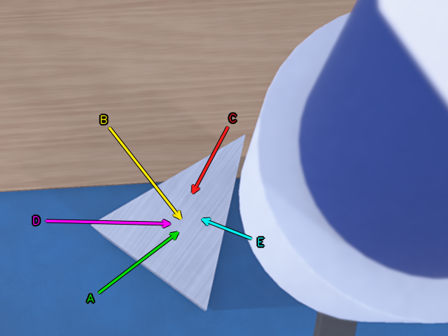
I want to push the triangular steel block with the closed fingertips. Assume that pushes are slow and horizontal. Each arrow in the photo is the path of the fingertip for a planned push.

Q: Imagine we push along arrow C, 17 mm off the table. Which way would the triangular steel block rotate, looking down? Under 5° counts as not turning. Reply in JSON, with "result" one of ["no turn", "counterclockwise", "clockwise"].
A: {"result": "clockwise"}
